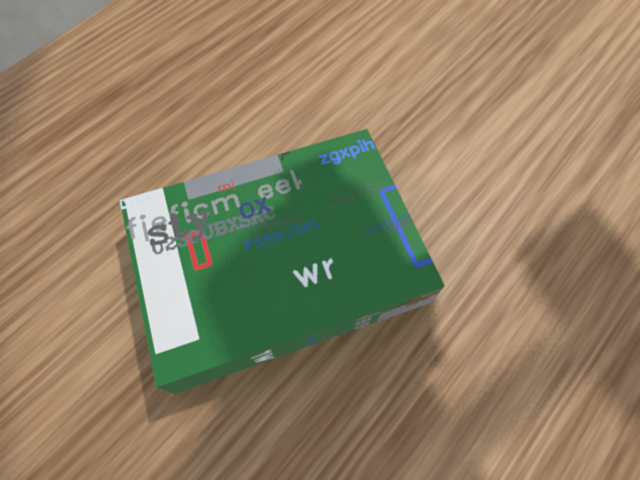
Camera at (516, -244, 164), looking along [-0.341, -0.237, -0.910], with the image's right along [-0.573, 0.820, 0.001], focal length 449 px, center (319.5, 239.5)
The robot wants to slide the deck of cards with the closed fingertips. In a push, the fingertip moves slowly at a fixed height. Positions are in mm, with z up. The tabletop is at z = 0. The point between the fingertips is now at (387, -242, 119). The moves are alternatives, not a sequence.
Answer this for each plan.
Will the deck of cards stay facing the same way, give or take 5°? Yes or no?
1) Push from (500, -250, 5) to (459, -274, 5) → No
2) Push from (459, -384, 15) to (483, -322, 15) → No
